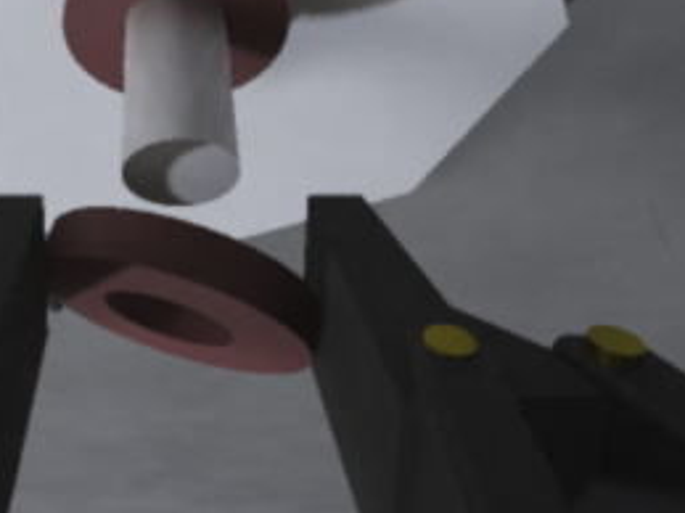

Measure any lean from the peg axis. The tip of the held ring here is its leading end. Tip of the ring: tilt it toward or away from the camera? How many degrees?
Away, 8°

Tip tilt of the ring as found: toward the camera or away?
As found, the tip is tilted 8° toward the camera.

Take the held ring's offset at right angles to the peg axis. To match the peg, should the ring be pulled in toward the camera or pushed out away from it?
Pulled in

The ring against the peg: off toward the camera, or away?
away

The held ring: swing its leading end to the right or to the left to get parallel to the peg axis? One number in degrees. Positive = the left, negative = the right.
18

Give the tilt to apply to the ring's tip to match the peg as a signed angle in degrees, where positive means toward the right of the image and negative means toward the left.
-18°

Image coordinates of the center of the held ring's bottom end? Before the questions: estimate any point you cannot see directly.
[181, 271]

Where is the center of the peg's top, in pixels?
[180, 174]

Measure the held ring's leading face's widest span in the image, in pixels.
281 px

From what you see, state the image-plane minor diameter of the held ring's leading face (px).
88 px

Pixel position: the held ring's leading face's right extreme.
[319, 312]

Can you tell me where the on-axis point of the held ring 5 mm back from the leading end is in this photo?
[171, 306]

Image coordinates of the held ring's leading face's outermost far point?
[188, 313]

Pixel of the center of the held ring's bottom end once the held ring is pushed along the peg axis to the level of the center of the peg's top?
[179, 202]
